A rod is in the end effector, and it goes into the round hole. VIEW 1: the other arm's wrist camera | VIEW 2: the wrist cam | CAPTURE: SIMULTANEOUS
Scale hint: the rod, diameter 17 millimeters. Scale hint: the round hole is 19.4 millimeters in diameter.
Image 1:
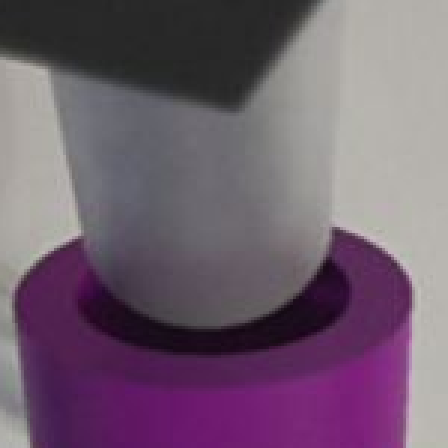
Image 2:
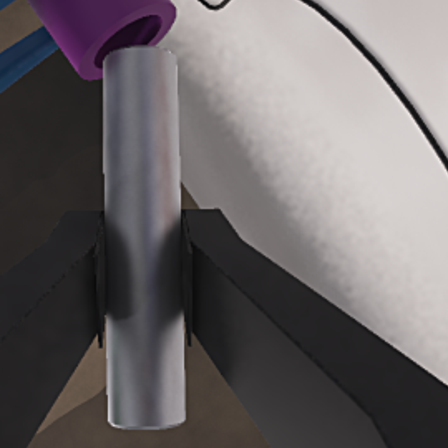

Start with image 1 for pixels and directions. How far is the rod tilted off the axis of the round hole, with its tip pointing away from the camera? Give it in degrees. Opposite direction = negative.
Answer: 33
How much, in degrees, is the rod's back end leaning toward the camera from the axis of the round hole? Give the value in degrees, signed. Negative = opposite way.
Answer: 33
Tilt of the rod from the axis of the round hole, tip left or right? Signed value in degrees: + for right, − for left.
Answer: 1
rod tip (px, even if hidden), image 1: [206, 223]
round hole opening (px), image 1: [214, 290]
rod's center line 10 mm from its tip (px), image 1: [200, 134]
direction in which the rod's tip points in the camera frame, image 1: [-0.02, 0.37, 0.93]
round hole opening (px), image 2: [128, 42]
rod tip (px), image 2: [140, 57]
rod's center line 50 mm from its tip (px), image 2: [143, 272]
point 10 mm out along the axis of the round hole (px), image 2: [152, 74]
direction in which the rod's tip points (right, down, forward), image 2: [-0.02, -0.99, 0.13]
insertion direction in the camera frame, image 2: [-0.57, -0.81, 0.13]
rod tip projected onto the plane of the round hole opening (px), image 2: [128, 41]
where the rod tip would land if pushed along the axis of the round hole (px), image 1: [208, 289]
